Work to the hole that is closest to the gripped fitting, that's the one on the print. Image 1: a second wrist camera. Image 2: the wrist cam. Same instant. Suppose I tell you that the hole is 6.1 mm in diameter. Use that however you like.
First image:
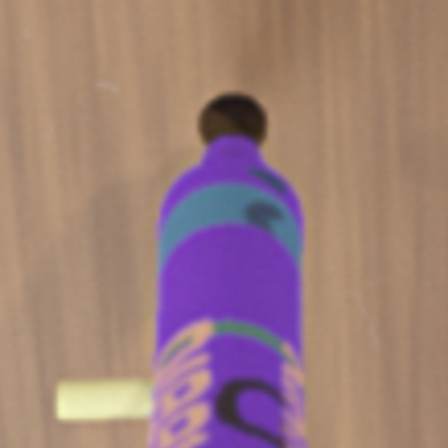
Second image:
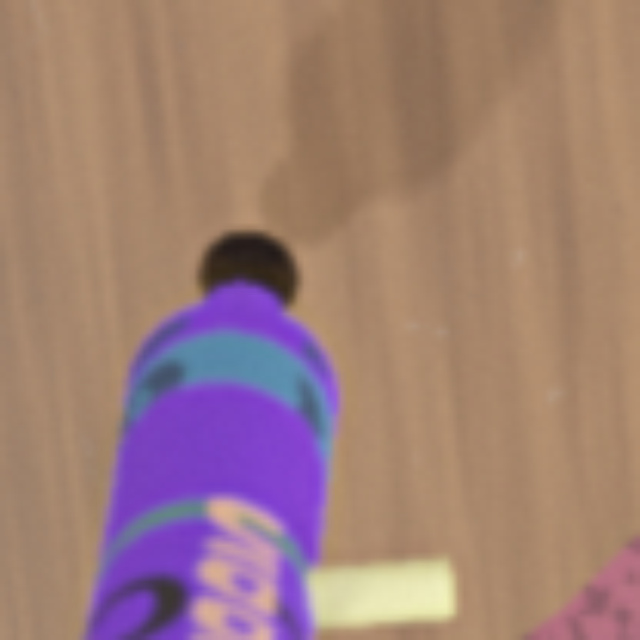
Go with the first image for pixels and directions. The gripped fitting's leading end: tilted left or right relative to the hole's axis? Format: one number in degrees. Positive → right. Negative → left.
0
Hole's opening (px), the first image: (233, 125)
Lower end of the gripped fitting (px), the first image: (232, 165)
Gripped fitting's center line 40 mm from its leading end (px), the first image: (228, 382)
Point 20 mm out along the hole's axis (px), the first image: (231, 213)
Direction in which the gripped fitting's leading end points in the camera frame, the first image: [-0.02, -0.39, 0.92]
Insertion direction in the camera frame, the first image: [-0.02, -0.39, 0.92]
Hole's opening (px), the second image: (247, 278)
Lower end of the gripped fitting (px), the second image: (241, 327)
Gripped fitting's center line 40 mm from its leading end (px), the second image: (204, 594)
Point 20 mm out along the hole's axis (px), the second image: (233, 386)
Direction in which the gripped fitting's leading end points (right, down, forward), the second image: [0.02, -0.25, 0.97]
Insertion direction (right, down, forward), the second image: [0.02, -0.25, 0.97]
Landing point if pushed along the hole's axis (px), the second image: (247, 278)
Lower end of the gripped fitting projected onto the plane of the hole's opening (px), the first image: (233, 125)
